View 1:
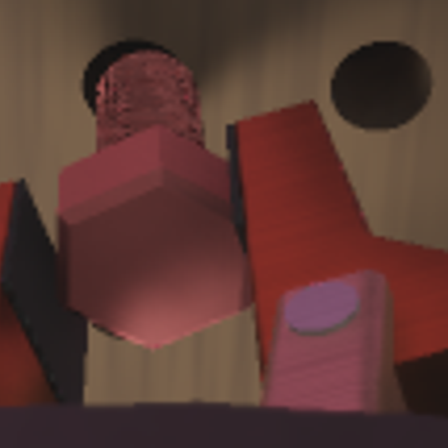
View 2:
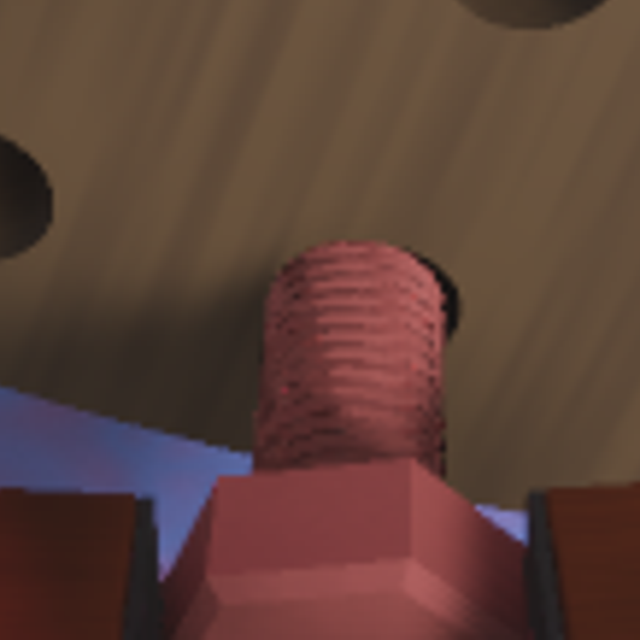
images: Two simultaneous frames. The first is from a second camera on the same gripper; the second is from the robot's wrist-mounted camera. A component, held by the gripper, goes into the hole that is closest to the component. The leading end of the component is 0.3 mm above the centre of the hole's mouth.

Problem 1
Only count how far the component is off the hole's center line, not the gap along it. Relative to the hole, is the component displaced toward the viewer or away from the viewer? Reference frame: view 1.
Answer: Away from the viewer
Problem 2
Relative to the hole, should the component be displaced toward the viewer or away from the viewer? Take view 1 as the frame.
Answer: Toward the viewer
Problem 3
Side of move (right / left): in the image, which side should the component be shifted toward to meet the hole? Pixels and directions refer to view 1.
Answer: Left
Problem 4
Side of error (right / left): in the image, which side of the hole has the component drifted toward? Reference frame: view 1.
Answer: Right
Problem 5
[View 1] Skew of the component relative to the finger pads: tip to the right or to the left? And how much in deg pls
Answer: 2 deg left
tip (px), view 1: (147, 94)
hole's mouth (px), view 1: (134, 86)
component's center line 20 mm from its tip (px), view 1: (152, 199)
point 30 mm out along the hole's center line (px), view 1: (134, 258)
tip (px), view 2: (354, 299)
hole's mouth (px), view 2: (371, 310)
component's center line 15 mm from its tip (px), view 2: (348, 469)
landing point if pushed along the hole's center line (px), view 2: (354, 296)
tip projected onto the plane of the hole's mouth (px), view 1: (147, 92)
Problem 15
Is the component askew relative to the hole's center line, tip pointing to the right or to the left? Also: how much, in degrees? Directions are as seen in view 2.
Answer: 1 deg right
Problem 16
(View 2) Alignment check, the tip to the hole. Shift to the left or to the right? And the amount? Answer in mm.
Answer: 1.0 mm right
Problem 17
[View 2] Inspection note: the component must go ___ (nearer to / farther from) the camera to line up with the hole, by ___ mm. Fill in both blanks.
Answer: Farther from, 1.1 mm
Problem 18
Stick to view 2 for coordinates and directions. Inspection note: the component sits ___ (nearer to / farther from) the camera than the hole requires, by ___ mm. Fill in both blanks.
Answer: Nearer to, 1.1 mm
